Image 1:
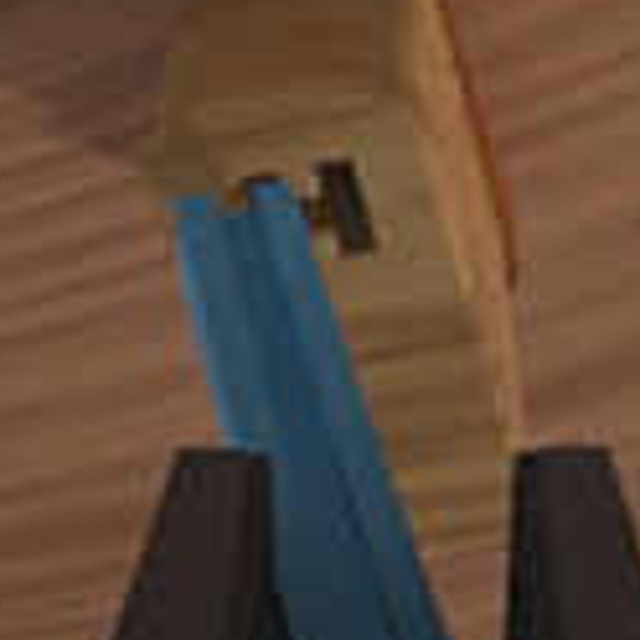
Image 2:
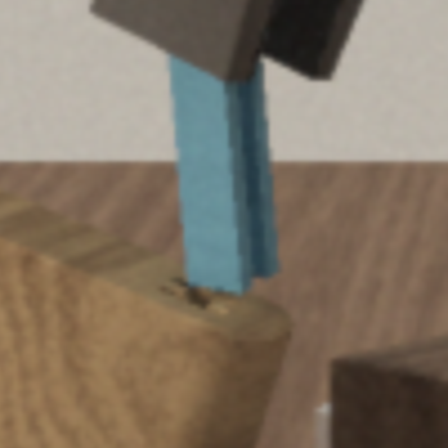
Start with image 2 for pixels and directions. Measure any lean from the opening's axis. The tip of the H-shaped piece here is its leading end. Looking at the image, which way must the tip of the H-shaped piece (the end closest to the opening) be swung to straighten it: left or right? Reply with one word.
left
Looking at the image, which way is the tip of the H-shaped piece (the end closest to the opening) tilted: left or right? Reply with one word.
right
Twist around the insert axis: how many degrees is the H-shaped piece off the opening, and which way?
13°, clockwise
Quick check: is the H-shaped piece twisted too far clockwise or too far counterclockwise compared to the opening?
clockwise
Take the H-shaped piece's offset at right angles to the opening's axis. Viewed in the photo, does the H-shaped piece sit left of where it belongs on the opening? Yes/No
No
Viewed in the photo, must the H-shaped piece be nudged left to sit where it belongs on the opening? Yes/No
Yes
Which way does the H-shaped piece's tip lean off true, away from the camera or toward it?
Away
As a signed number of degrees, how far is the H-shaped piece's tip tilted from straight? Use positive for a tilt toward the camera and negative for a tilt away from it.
-6°
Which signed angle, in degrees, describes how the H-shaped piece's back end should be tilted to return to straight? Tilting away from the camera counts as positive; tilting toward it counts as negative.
+6°
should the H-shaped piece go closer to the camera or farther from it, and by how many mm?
closer to the camera, 4 mm
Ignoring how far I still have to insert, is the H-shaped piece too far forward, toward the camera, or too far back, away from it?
It's too far back.
